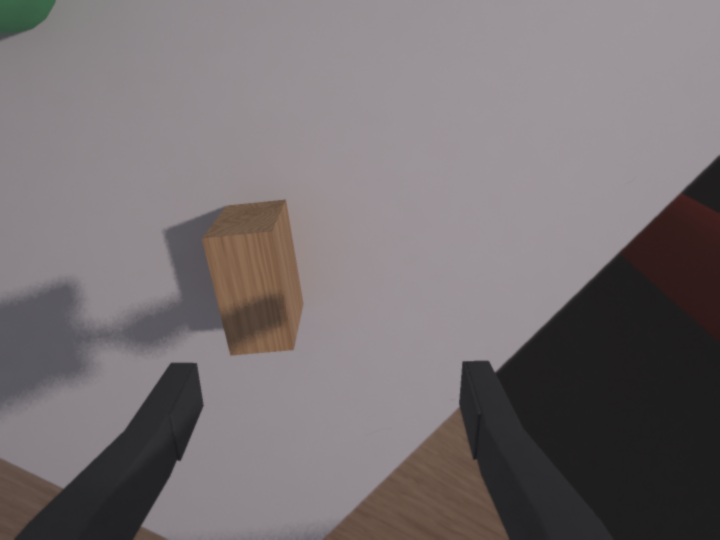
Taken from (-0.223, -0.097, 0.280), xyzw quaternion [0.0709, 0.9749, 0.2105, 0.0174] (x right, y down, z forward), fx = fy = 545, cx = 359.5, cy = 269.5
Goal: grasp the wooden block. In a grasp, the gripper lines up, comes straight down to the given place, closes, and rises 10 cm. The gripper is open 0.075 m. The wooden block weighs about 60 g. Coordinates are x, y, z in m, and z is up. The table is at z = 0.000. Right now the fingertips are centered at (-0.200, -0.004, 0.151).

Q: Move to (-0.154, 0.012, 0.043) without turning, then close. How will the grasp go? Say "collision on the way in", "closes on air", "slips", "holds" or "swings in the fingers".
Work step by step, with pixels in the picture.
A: Open fingertips: (178, 289) and (332, 288)
Their height above the table: 0.043 m
Way in: clear.
The fingers overlap it by 0.006 m from their tips.
Width at the pads: 0.033 m
Once gripped, the pads press on it head-on.
Weight: about 60 g
Center of mass: (259, 275), 0.001 m horizontally from the middle of where it's gripped
The pads can hold that.
Answer: holds
